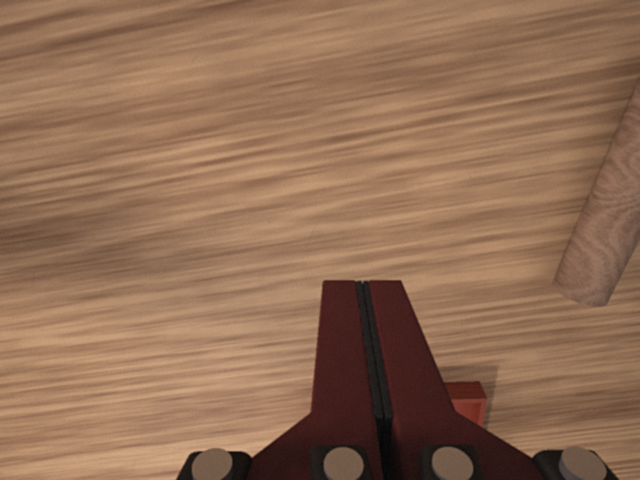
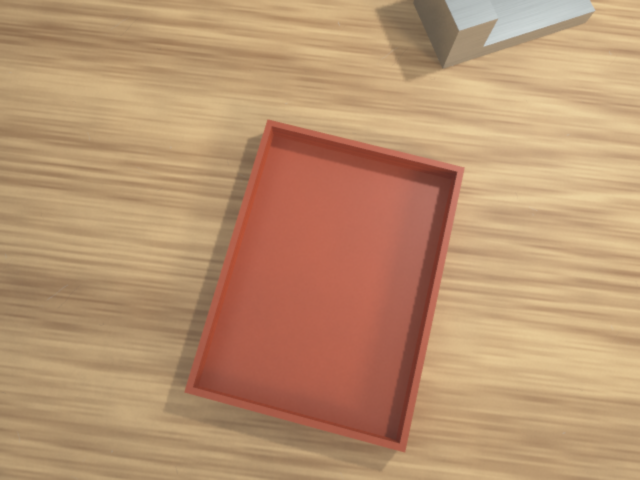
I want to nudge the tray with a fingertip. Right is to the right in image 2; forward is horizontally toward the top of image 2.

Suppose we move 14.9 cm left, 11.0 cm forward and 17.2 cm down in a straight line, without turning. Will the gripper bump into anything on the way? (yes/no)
yes
